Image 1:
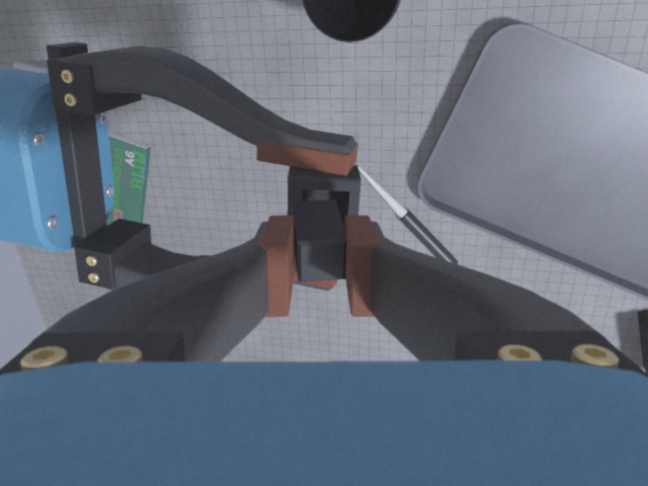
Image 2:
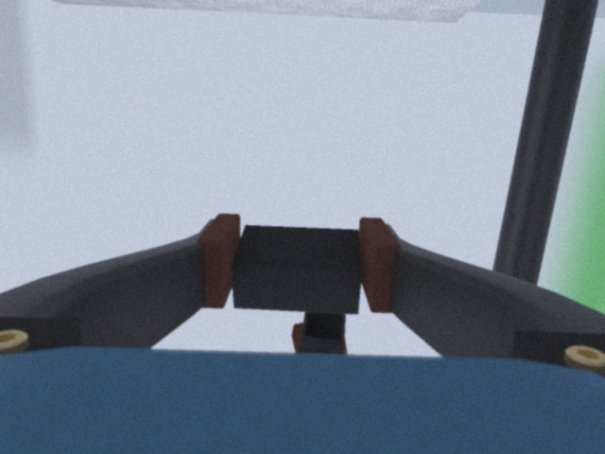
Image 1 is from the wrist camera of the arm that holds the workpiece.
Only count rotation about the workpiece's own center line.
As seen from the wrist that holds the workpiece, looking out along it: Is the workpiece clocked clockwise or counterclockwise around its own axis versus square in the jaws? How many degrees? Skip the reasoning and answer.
0 deg
